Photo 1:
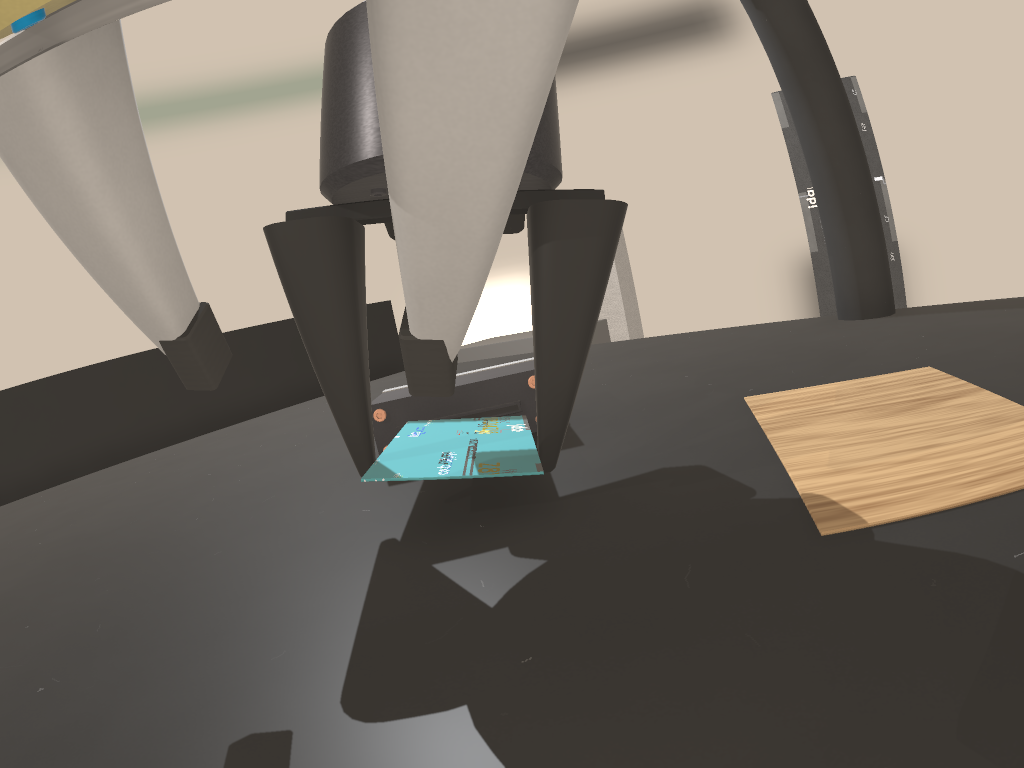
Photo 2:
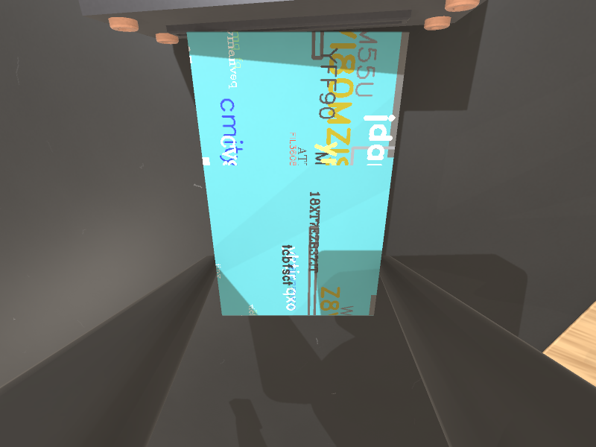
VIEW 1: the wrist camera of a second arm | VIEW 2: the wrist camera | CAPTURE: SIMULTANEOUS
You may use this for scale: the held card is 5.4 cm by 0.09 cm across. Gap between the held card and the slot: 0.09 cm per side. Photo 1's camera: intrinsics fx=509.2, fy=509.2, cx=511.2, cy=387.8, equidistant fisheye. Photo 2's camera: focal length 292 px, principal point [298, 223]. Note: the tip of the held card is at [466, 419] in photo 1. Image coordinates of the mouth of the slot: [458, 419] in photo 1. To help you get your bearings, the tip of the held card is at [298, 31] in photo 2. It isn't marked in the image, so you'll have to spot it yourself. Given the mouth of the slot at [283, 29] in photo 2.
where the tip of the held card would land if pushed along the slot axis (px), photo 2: [297, 28]
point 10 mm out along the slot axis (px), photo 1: [457, 424]

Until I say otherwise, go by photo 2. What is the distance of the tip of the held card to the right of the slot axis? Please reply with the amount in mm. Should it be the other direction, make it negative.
4

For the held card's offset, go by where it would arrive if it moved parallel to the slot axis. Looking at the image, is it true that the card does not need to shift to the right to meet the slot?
Yes
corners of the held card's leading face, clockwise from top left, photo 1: [410, 420], [522, 415], [522, 417], [411, 422]

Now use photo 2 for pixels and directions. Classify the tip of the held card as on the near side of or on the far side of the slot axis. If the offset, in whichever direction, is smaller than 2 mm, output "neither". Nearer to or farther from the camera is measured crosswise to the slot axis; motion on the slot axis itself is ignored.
neither

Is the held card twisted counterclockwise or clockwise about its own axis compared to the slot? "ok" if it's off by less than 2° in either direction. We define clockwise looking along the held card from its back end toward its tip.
clockwise

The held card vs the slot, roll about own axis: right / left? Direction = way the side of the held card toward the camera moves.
right
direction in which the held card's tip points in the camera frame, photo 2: [0.00, -0.92, -0.39]
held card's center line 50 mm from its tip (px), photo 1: [459, 446]
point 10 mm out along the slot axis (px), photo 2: [284, 75]
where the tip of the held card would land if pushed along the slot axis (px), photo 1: [466, 419]

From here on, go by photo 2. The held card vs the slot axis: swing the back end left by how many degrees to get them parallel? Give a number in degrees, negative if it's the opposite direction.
-1

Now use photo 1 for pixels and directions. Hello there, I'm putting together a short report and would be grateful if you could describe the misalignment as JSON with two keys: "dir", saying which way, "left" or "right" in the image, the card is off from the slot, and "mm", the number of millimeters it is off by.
{"dir": "right", "mm": 4}

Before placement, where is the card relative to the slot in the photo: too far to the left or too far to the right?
It's too far to the right.
